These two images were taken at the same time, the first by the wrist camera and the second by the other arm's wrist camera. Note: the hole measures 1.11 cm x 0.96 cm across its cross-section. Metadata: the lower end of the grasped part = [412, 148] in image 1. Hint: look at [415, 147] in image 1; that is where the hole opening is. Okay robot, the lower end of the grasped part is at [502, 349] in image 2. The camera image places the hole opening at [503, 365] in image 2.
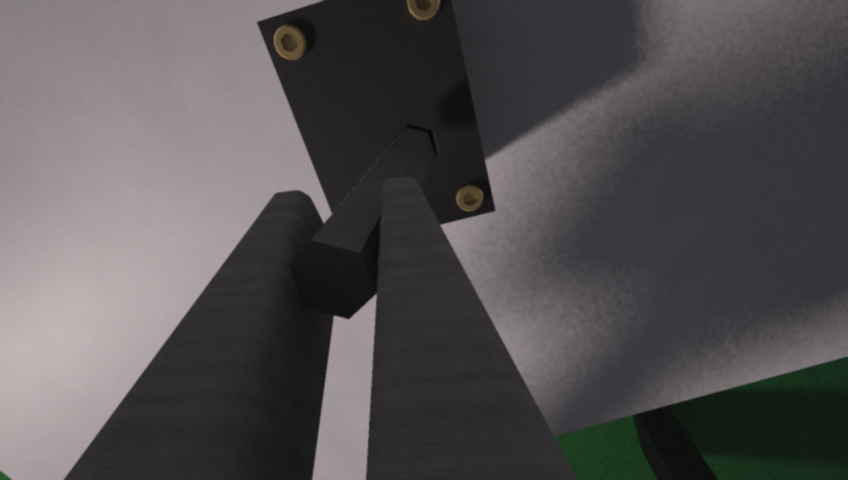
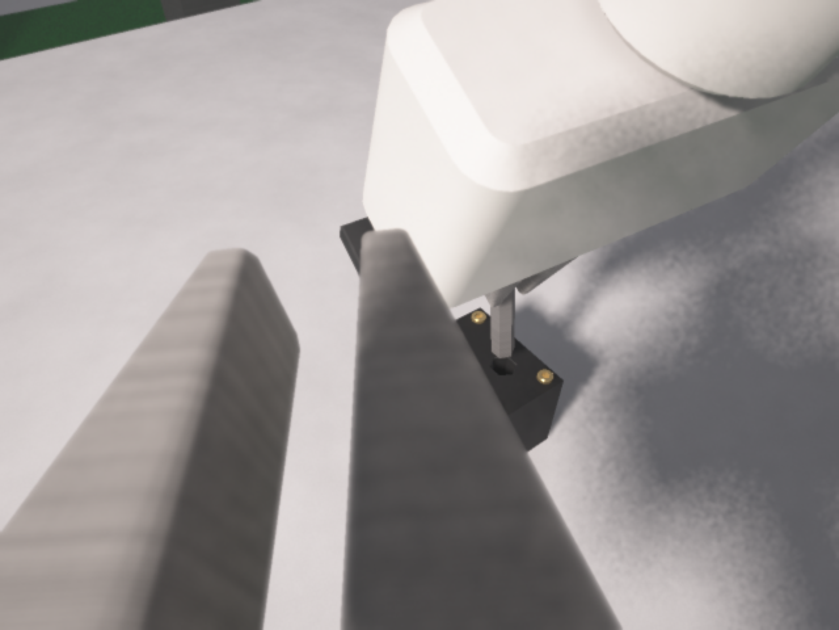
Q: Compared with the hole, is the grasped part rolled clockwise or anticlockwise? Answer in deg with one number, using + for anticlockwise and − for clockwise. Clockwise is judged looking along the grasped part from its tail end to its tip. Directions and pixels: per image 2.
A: 3
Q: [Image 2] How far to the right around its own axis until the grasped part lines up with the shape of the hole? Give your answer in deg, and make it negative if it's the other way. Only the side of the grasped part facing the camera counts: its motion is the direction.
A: -3
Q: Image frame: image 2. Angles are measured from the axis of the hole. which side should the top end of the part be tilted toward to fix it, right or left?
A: right
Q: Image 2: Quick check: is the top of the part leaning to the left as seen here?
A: Yes.
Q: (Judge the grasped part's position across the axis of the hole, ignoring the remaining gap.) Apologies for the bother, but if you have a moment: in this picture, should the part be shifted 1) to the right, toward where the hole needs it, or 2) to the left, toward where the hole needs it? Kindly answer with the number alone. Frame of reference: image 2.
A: 1
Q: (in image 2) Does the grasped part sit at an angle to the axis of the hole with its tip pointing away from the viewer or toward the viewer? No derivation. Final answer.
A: away
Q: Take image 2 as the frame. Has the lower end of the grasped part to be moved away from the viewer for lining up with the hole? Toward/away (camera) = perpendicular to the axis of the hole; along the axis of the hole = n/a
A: no
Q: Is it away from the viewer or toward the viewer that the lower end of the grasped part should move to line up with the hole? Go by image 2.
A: toward
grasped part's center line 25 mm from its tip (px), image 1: [387, 189]
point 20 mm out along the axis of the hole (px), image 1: [413, 171]
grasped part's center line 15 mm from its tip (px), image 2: [502, 325]
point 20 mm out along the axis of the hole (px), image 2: [508, 332]
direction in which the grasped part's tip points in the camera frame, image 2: [0.11, 0.66, 0.74]
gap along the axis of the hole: 8.5 mm
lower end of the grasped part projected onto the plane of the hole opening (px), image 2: [500, 363]
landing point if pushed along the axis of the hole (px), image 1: [413, 140]
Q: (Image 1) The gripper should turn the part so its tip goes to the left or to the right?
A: So the tip goes to the left.
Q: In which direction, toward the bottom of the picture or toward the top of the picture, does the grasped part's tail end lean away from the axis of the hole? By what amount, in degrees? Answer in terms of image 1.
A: 2 degrees down
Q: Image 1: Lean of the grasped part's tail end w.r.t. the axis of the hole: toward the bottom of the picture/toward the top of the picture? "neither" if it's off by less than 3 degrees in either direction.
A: neither
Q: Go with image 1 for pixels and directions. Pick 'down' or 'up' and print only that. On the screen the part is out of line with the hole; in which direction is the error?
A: up
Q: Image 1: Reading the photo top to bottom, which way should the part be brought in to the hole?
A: Toward the bottom
